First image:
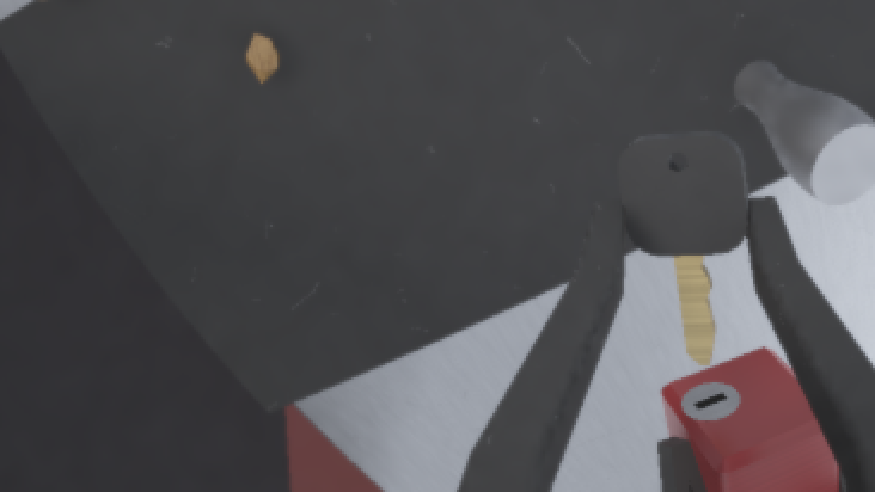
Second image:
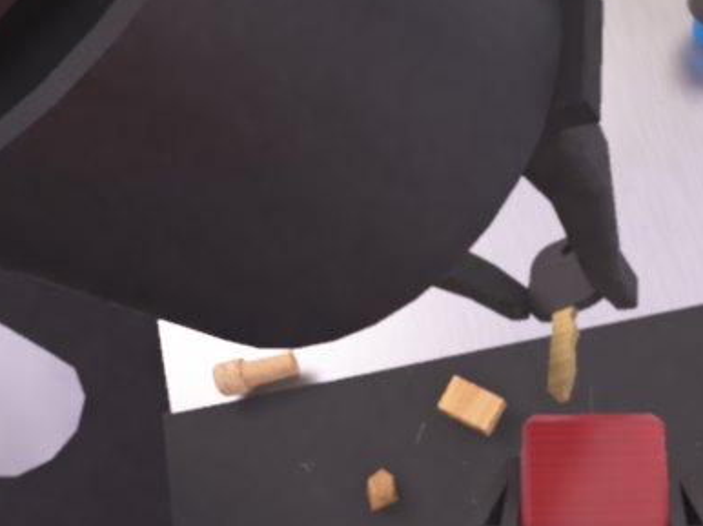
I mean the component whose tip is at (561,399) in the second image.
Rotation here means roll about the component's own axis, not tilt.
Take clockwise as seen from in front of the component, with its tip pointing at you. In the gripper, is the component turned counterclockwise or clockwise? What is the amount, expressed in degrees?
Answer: counterclockwise, 13 deg
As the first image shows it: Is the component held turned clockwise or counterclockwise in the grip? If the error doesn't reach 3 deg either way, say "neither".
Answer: clockwise
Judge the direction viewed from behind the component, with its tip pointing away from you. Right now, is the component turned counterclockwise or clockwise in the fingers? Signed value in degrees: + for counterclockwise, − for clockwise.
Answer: -13
